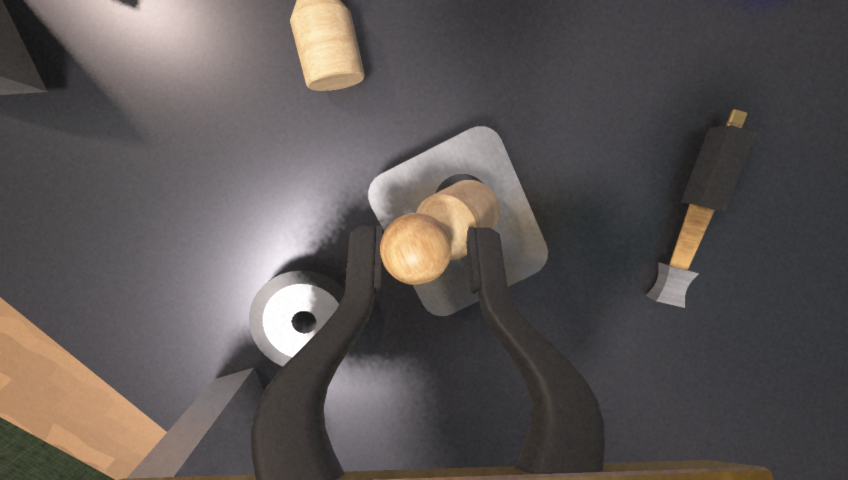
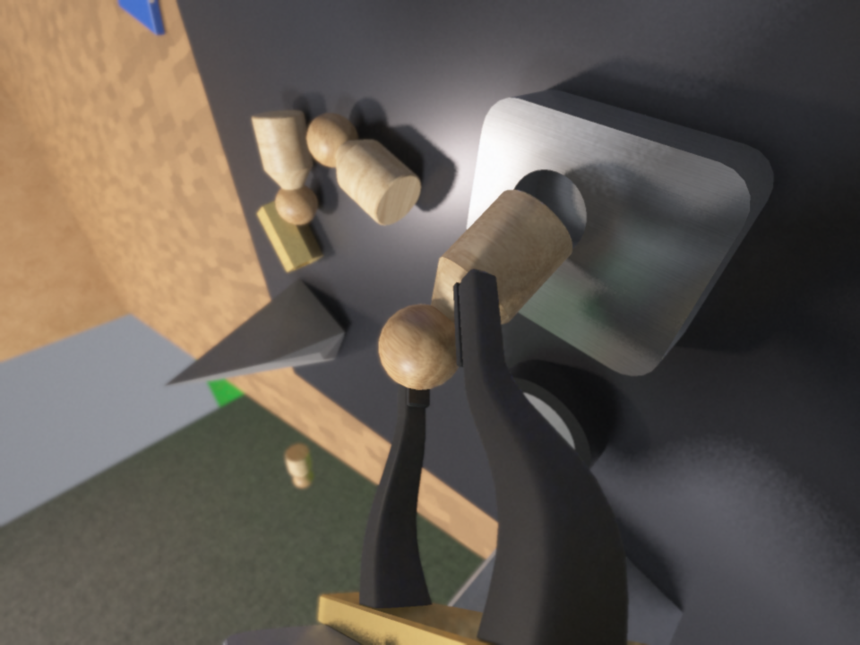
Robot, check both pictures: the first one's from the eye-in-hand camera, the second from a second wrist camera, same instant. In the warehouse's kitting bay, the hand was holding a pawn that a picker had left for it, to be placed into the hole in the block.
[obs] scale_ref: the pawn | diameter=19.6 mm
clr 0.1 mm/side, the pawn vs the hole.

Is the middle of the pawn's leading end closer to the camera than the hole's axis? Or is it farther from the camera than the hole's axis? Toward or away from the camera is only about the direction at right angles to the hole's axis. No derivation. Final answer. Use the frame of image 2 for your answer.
closer

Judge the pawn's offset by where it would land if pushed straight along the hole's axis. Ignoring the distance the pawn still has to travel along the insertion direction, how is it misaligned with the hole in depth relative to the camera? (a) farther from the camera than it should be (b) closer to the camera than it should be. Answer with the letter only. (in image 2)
b

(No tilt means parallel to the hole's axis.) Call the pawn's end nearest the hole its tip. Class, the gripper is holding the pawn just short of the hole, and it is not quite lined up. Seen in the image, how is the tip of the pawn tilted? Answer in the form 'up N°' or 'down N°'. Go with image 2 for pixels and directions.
up 19.3°

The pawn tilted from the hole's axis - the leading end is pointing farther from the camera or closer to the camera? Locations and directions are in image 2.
closer
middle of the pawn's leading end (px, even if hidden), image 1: (471,209)
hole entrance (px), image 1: (461,202)
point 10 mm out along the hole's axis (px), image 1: (467,205)
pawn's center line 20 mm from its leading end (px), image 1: (444,228)
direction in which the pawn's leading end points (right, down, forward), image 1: [0.49, -0.34, 0.80]
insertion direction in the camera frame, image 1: [-0.06, -0.19, 0.98]
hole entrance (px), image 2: (545,214)
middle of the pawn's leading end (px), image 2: (536,223)
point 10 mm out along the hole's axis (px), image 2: (519,227)
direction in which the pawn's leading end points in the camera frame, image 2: [0.68, -0.73, 0.08]
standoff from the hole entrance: 7 mm
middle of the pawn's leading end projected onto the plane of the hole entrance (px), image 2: (554,214)
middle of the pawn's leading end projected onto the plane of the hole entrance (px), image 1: (467,206)
